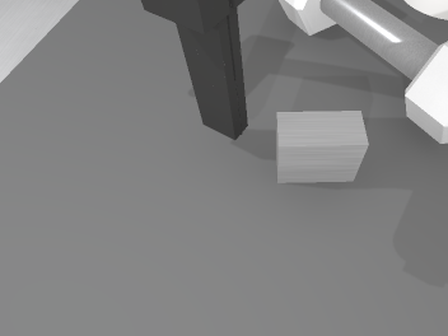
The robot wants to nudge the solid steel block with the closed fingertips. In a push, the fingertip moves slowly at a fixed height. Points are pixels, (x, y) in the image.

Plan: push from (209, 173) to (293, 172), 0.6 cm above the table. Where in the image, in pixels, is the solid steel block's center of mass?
(317, 148)

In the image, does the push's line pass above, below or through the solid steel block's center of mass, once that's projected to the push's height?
Below it

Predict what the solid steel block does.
It slides, and turns counterclockwise by about 25° (seen from above).
